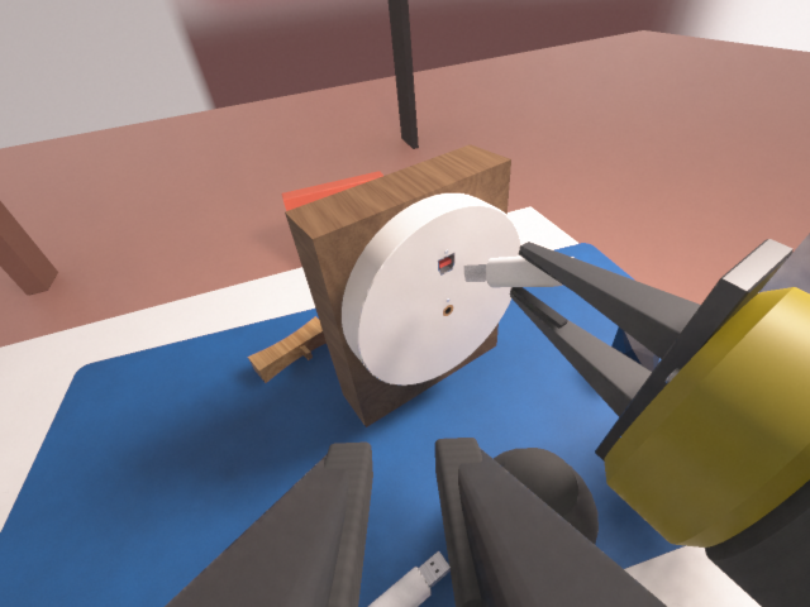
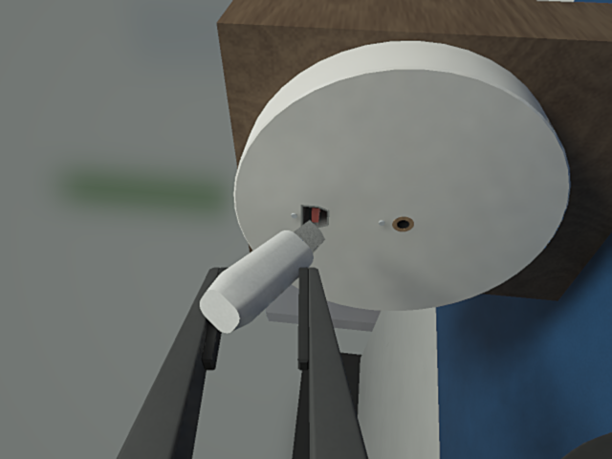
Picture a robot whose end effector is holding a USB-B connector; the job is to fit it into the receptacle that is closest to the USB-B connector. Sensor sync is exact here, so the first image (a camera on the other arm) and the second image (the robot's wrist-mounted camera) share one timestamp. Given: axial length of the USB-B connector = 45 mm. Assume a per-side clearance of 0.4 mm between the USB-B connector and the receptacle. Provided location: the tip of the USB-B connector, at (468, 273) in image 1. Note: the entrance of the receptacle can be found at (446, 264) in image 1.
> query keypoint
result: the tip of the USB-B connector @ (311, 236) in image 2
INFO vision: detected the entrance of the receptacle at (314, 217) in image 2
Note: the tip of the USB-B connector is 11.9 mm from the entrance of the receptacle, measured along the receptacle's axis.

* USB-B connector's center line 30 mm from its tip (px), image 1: (533, 271)
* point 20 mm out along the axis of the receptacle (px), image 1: (475, 284)
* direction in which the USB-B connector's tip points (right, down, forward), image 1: [-0.74, -0.02, 0.67]
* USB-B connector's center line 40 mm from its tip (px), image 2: (232, 300)
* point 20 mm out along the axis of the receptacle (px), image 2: (308, 263)
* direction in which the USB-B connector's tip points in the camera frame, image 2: [0.45, -0.34, 0.82]
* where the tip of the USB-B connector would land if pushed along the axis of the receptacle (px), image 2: (315, 210)
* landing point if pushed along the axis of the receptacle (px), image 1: (451, 262)
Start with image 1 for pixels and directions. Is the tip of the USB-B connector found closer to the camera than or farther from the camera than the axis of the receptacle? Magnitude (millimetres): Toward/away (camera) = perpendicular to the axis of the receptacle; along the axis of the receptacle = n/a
farther, 2.2 mm
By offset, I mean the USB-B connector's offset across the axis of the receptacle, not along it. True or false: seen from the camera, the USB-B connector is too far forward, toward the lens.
False
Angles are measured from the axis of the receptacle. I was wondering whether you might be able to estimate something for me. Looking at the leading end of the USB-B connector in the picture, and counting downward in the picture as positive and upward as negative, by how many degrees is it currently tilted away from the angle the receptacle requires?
+30.0°
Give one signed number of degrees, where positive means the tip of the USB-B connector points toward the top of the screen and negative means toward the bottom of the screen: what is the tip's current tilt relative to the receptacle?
-30.0
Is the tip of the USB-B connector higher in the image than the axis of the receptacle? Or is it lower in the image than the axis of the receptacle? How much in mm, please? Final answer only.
higher, 2.3 mm
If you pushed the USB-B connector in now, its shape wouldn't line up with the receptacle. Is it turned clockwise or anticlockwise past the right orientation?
It's turned clockwise past it.
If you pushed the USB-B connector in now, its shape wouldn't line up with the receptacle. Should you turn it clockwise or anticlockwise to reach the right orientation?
Turn it anticlockwise.
